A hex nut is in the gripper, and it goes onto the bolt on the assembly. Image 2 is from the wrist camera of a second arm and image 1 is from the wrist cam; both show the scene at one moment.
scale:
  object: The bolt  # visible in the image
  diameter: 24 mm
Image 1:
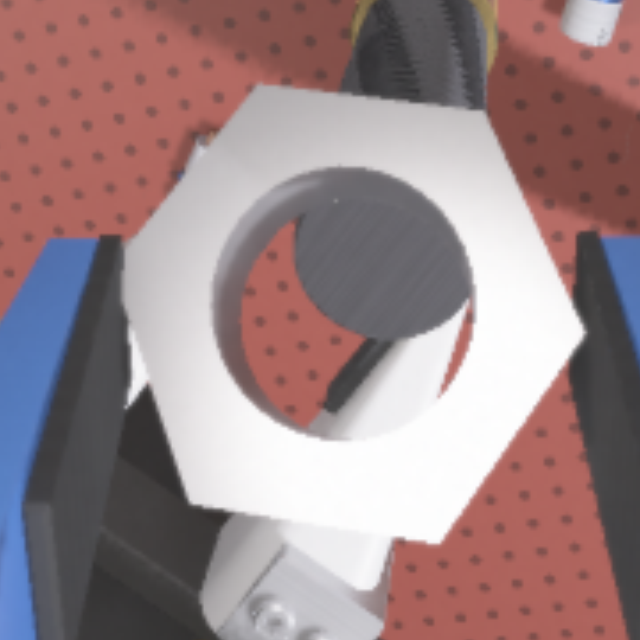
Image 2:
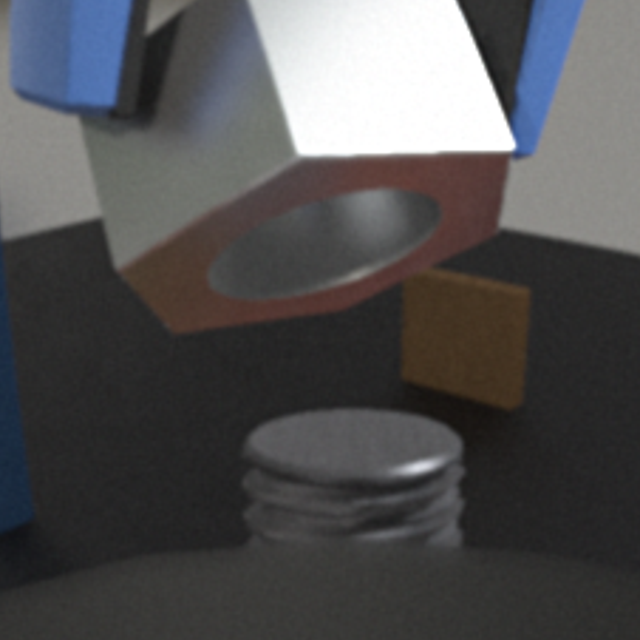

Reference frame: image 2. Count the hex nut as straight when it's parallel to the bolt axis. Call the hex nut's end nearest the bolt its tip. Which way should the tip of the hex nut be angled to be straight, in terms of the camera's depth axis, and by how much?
Away from the camera, 28°
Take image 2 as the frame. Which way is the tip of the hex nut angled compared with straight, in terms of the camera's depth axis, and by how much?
Toward the camera, 28°
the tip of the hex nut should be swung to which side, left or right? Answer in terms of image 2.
left
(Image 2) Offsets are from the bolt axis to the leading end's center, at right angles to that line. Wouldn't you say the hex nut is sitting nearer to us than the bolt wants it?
No
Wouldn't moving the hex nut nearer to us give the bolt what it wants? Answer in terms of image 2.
Yes
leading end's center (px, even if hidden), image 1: [355, 316]
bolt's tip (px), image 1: [385, 255]
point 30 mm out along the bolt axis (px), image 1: [362, 387]
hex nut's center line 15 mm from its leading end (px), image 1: [346, 304]
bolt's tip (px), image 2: [352, 437]
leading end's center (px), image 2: [326, 248]
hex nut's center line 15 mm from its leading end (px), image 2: [286, 124]
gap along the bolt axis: 20 mm
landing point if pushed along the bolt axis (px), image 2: [328, 434]
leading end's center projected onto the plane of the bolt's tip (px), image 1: [371, 237]
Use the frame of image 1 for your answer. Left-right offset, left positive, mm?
2 mm
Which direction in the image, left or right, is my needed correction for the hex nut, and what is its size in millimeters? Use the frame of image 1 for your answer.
Right, 2 mm
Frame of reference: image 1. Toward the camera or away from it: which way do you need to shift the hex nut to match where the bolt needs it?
Away
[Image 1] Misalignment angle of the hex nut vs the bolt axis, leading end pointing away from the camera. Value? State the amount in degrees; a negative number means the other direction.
32
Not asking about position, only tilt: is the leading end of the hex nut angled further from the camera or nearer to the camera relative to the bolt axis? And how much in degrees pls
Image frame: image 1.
32° further
